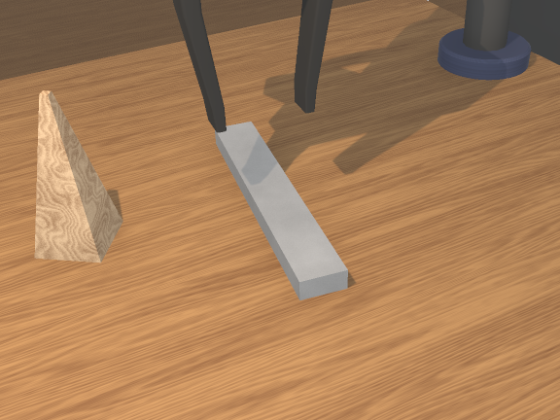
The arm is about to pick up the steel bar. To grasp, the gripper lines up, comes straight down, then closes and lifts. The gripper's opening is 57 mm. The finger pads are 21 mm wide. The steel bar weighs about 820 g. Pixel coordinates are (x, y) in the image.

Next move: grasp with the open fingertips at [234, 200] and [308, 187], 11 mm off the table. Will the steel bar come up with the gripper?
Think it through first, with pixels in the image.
Way in: clear.
The fingers overlap it by 5 mm from their tips.
Width at the pads: 33 mm
Once gripped, the pads press on it head-on.
Weight: about 820 g
Center of mass: [271, 197], 0 mm horizontally from the middle of where it's gripped
The pads can hold that.
Answer: Yes.
